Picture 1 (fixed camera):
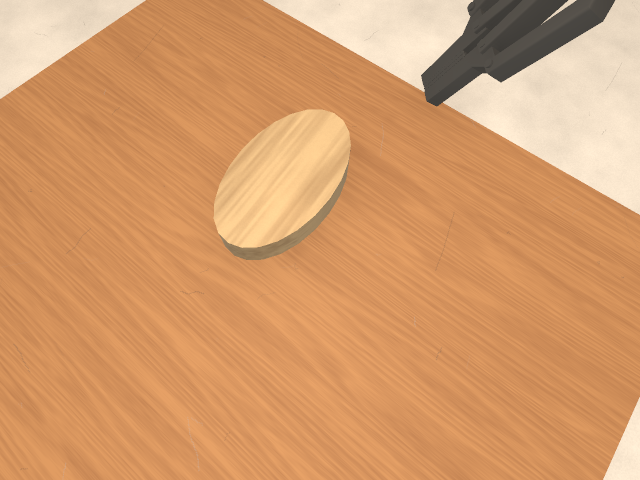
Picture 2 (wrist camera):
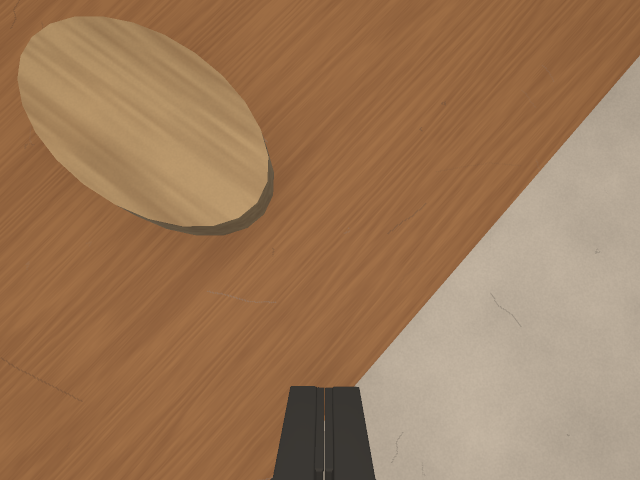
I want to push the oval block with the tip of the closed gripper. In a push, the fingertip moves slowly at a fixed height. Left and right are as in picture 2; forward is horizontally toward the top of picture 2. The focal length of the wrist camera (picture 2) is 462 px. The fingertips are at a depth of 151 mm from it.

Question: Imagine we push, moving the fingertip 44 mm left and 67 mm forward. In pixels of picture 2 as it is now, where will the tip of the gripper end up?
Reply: [199, 199]

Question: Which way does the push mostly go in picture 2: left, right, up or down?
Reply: up

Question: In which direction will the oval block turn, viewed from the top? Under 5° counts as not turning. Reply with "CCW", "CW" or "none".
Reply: none

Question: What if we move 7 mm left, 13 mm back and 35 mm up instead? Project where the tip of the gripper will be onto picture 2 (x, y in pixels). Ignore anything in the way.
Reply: [297, 476]
